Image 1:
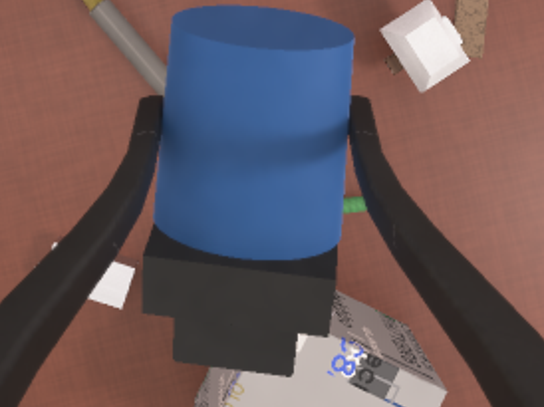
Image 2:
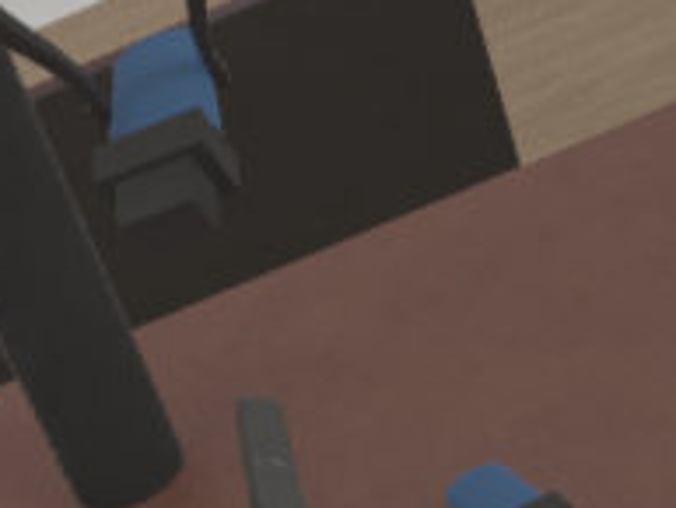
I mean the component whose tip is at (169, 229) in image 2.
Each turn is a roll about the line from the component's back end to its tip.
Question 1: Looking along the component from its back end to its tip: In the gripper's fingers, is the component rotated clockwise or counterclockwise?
clockwise
